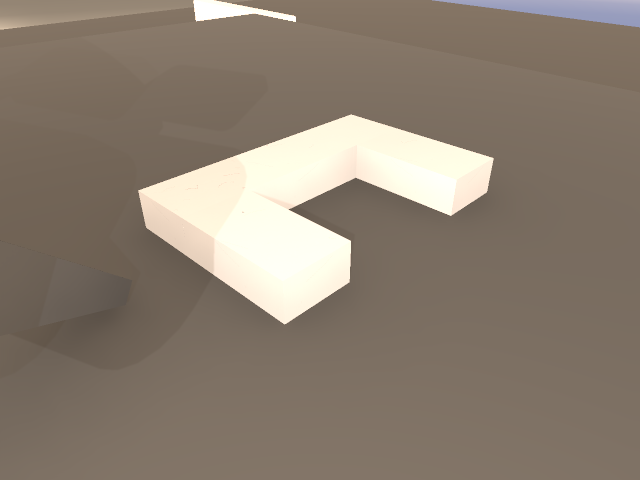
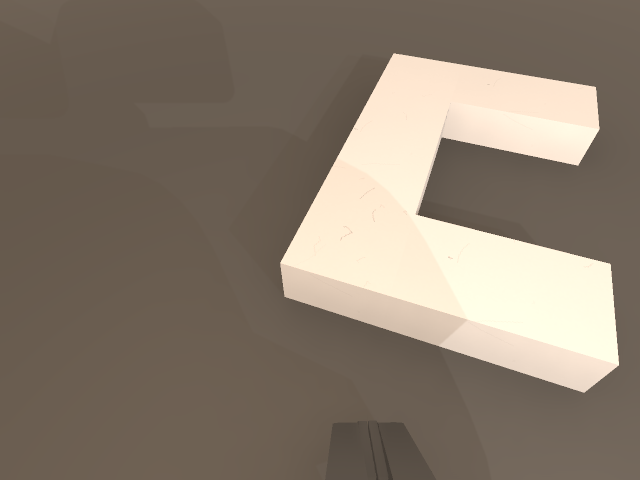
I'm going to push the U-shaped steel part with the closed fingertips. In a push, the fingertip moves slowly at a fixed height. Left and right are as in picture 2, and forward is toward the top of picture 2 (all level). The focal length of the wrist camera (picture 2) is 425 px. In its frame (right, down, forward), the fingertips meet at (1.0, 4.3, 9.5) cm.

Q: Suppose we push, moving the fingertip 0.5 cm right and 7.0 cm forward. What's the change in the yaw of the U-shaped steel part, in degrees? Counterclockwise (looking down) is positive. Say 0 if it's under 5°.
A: -11
